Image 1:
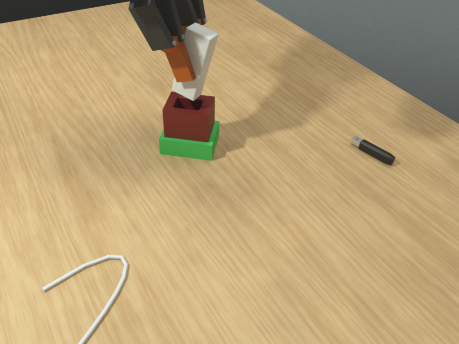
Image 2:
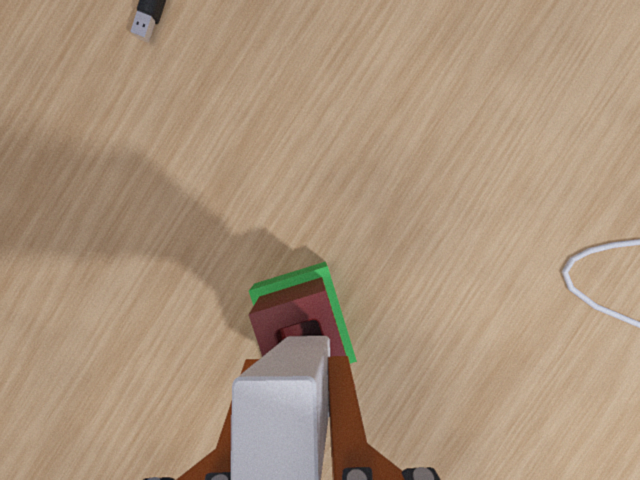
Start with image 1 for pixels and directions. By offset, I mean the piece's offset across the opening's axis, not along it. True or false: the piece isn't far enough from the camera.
True
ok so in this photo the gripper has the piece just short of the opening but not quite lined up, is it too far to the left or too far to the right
too far to the left
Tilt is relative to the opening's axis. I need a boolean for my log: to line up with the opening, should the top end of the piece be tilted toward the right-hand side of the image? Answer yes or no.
no
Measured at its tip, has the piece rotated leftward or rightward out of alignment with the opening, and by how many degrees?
Leftward, 14°
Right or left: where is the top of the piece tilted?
right
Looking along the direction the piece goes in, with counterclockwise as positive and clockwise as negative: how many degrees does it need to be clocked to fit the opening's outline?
15°
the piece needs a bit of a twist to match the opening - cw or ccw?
ccw
